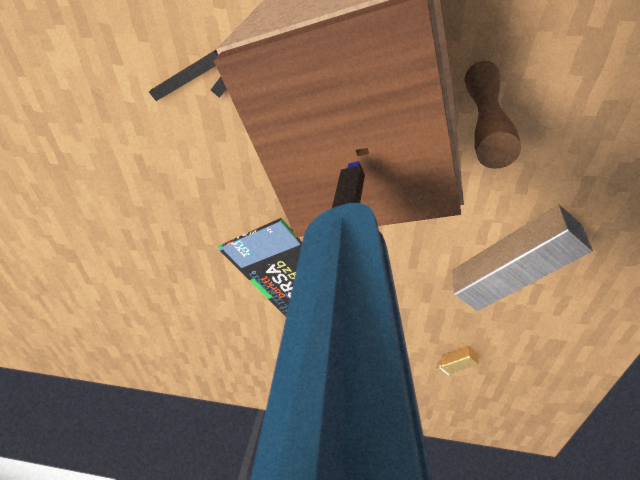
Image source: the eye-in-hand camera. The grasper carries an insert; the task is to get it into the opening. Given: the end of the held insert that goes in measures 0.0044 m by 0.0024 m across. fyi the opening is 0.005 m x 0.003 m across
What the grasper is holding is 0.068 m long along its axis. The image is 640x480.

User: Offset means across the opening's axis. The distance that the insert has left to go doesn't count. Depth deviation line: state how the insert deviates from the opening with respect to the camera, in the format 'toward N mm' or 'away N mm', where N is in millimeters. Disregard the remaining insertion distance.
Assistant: away 1 mm
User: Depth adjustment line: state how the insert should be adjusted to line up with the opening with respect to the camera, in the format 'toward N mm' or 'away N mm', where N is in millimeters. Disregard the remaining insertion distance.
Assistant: toward 1 mm
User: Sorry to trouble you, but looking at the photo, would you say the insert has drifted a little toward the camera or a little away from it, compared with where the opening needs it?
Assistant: away
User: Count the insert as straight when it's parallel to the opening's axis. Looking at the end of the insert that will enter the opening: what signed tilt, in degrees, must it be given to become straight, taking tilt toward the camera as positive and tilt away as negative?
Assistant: -2°
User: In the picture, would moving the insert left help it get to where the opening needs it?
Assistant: No
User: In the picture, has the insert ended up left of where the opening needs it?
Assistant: Yes
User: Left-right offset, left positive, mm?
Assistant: 2 mm
